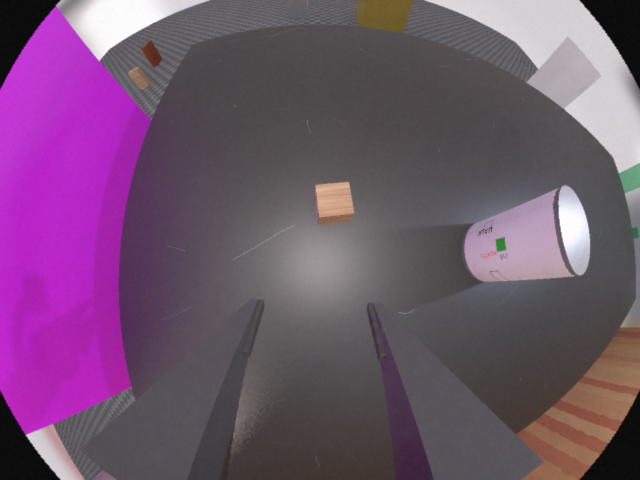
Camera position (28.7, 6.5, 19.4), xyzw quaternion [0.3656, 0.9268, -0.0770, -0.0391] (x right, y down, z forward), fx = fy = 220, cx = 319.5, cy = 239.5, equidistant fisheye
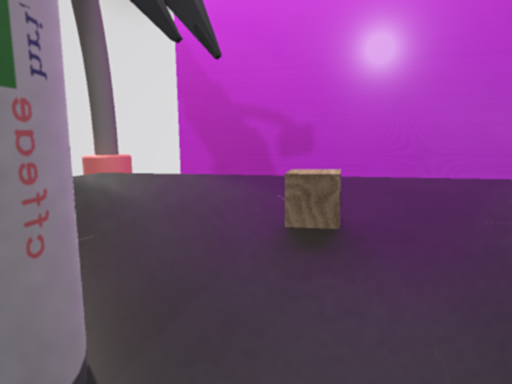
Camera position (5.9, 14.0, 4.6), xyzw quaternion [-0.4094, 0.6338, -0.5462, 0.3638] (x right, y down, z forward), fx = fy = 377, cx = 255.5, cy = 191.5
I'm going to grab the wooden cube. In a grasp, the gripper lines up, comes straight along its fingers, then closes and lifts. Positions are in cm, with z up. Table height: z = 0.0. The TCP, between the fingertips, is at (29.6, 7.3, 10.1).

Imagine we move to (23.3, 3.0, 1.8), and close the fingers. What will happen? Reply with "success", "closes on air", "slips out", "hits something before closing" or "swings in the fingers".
success
